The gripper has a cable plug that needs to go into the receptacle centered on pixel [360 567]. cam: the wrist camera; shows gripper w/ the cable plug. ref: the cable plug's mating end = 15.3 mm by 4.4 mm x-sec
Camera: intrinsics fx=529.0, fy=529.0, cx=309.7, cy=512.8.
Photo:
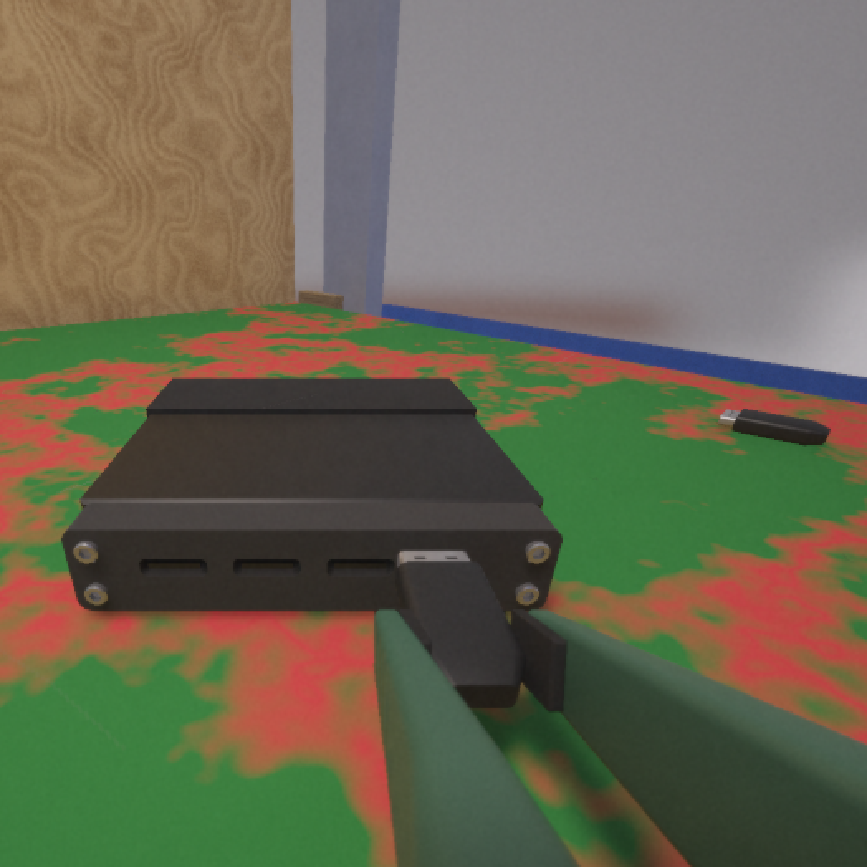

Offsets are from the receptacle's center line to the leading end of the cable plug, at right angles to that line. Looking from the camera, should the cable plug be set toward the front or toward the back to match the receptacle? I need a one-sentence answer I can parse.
It should be set toward the back.

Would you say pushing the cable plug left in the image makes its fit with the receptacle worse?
No
